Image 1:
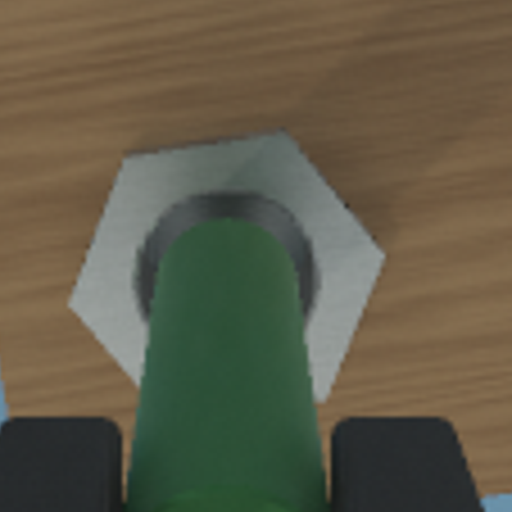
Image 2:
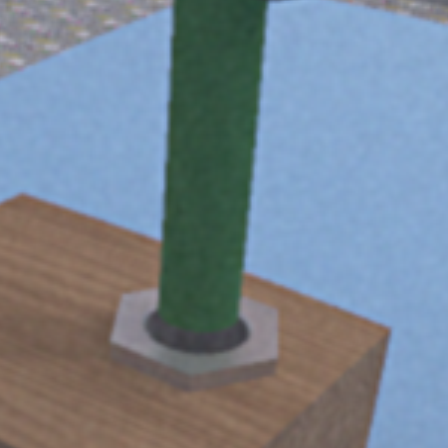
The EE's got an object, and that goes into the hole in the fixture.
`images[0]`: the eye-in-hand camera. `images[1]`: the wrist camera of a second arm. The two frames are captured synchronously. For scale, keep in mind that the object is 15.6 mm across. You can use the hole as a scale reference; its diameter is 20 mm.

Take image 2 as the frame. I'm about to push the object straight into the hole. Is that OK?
Yes. It's lined up and straight, so slide it straight in.
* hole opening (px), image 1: [226, 280]
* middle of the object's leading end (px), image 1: [226, 287]
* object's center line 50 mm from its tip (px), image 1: [226, 448]
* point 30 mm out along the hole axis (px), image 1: [226, 362]
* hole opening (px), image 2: [197, 324]
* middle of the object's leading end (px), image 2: [198, 310]
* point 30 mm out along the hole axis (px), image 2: [208, 181]
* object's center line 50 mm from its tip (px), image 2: [216, 57]
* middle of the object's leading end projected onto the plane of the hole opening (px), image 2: [197, 324]
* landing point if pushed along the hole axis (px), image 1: [226, 280]
